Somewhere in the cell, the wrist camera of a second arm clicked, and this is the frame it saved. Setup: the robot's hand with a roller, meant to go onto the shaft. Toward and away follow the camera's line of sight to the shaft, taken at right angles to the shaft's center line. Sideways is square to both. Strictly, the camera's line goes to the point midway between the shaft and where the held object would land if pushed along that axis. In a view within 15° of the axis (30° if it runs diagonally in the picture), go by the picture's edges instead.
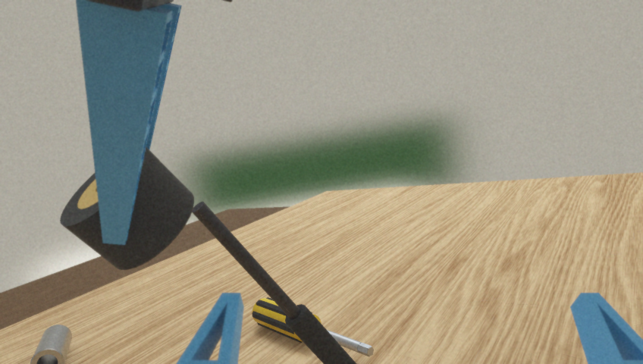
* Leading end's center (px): [155, 229]
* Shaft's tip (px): [197, 206]
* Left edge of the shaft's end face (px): [191, 212]
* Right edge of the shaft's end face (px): [203, 201]
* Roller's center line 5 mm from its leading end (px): [143, 218]
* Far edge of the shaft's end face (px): [195, 205]
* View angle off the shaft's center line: 71°
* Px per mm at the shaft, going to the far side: 0.9
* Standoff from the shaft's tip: 13.5 mm
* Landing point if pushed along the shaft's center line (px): [184, 259]
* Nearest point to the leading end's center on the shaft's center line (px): [173, 180]
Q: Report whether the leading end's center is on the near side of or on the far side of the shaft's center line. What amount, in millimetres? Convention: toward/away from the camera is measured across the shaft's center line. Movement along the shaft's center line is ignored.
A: Near side, 29.3 mm
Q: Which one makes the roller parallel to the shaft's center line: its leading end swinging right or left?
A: Left
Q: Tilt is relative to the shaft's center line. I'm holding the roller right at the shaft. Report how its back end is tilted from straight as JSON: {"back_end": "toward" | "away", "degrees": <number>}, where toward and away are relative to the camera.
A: {"back_end": "toward", "degrees": 6}
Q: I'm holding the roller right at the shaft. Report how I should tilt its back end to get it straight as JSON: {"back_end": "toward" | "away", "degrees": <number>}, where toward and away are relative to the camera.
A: {"back_end": "away", "degrees": 6}
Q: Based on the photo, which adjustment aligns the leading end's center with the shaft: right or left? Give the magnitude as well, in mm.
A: Right, 14.8 mm
